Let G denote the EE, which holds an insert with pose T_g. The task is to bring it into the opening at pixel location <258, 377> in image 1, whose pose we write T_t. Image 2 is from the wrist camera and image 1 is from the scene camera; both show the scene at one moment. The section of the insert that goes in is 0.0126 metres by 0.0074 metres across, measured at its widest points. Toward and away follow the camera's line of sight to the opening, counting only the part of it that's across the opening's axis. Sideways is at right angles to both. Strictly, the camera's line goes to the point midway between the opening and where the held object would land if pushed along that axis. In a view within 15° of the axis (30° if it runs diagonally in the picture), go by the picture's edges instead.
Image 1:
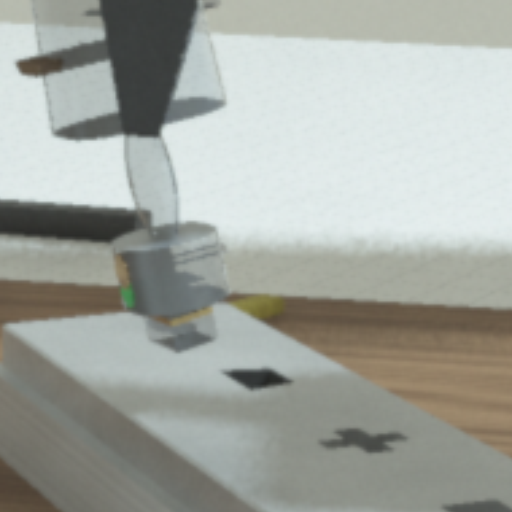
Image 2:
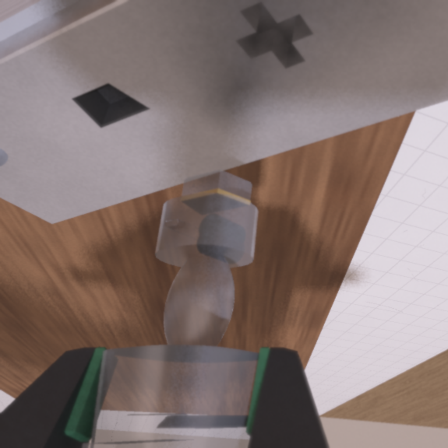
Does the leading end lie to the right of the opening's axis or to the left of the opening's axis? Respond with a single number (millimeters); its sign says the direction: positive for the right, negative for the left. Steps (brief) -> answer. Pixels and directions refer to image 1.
Leading end at [185, 341], opening at [258, 377]
Gap along the axis ≈ 10.8 mm
Pushed straight in, it lands at [186, 410]
Its miss has a component of 72.5 px to the left
Scale that way ≈ 6.48 px/mm
Offset = 72.5 / 6.48 = 11.2 mm
Answer: -11.2
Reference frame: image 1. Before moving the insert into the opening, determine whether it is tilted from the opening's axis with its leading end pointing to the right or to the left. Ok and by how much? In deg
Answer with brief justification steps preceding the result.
Leading end at [185, 341]
30 mm back along its center line: [145, 148]
If it were straight, that would be at [181, 144]
The difference has a component of 36.6 px to the left
At about 6.72 px/mm, that's 36.6 / 6.72 = 5.4 mm
Its rear end leans asin(5.4 / 30) = 10° that way, so its leading end points to the right
Answer: right, 10°
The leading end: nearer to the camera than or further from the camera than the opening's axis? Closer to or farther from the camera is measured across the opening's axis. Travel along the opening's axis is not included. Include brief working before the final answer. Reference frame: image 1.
Image 1: leading end at [185, 341], opening at [258, 377]
Image 2: leading end at [215, 180], opening at [107, 105]
Let g be the gap along the axis, d the offset away from image 1's camera, and s the offset to the right in image 1
s ≈ -11.2 mm
In image 1 it looks 5.5 mm out along the axis: 0.97 g + 0.25 d = 5.5
In image 2 it looks 22.2 mm across the axis (right is positive): -0.76 d - 0.65 s = 22.2
Solving: g = 10.7 mm, d = -19.6 mm
Answer: nearer
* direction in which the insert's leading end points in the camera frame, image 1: [0.21, 0.97, 0.14]
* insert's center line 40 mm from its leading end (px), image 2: [187, 386]
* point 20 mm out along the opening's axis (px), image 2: [74, 187]
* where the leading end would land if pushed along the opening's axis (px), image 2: [224, 140]
